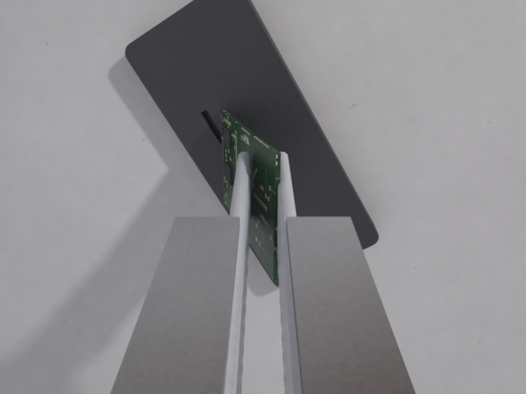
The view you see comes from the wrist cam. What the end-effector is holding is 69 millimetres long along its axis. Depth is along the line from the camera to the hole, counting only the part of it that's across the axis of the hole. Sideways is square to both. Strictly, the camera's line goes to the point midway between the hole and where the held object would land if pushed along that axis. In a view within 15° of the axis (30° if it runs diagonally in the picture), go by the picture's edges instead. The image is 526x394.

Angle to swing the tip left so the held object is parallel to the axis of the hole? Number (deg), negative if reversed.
-18.1
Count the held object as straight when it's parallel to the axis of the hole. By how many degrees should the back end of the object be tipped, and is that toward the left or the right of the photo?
18.1°, toward the left.
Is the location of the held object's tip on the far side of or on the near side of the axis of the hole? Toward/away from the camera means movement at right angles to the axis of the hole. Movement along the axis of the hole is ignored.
Far side
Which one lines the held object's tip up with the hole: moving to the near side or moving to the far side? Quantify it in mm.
2 mm to the near side
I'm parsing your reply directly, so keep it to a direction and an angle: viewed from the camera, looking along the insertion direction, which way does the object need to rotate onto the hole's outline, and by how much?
counterclockwise 30.7°
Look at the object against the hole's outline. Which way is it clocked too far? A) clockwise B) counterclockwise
A
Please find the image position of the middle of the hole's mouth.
(229, 152)
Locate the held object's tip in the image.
(223, 156)
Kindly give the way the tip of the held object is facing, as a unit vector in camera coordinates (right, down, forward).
[-0.29, -0.34, 0.89]
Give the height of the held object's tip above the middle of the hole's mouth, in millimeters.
2
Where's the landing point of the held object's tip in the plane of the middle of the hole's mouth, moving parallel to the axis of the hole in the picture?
(224, 155)
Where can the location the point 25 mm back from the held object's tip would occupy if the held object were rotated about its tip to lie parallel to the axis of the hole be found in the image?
(213, 174)
